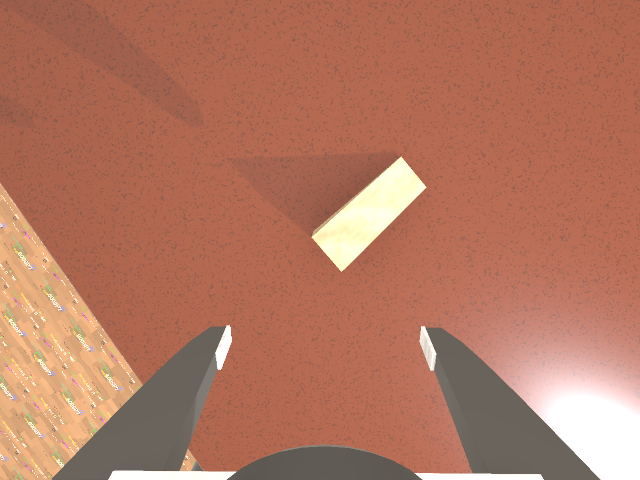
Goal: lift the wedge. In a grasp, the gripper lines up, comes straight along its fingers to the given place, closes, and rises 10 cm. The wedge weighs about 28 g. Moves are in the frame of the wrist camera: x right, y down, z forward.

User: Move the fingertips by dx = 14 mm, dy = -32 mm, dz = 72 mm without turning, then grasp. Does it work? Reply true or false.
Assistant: false
